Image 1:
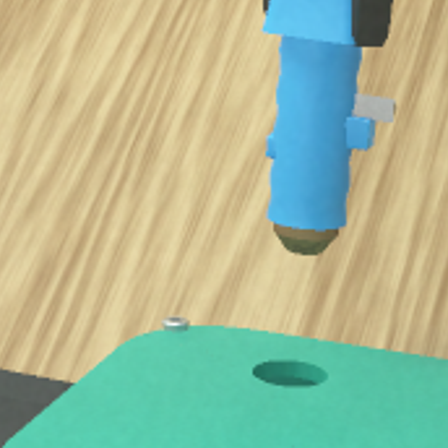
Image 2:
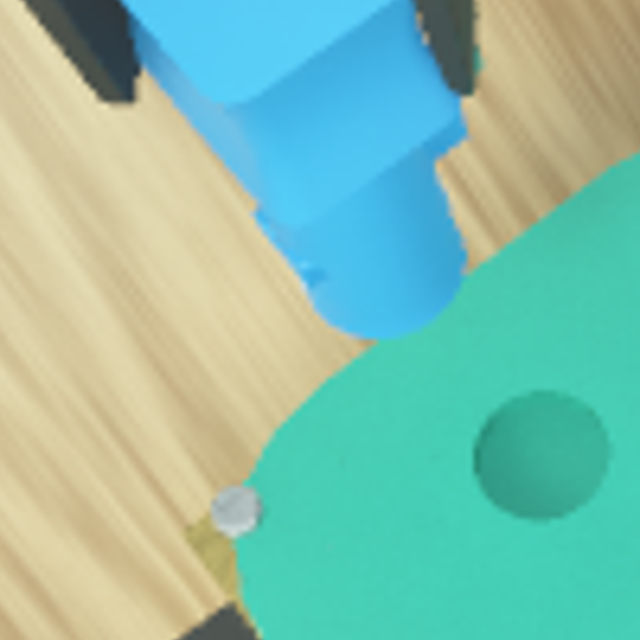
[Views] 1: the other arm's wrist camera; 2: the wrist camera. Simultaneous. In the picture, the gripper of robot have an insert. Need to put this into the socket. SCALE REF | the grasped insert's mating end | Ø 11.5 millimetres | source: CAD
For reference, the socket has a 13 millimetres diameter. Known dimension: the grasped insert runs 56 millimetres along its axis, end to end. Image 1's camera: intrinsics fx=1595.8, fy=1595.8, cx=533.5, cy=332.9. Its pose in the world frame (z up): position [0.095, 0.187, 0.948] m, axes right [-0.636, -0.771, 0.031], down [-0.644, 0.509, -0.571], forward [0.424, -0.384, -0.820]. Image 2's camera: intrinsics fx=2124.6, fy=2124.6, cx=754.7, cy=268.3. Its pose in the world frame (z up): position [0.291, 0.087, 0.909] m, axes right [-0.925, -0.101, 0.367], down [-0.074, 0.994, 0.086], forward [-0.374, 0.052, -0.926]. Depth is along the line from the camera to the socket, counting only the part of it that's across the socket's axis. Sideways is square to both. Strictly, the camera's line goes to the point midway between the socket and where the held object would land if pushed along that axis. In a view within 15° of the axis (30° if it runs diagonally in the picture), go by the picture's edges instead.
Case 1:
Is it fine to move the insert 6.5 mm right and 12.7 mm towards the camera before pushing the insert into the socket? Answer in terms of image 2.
Yes. It's already straight, so go ahead.
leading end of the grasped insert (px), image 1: [304, 250]
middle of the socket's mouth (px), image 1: [290, 373]
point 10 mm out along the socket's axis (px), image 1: [294, 318]
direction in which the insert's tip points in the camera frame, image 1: [-0.12, 0.95, 0.30]
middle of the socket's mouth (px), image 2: [541, 454]
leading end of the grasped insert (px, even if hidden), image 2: [396, 290]
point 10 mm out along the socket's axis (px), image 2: [528, 417]
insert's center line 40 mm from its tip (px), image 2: [291, 60]
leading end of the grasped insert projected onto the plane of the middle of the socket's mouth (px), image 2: [431, 366]
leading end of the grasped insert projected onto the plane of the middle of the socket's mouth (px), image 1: [296, 346]
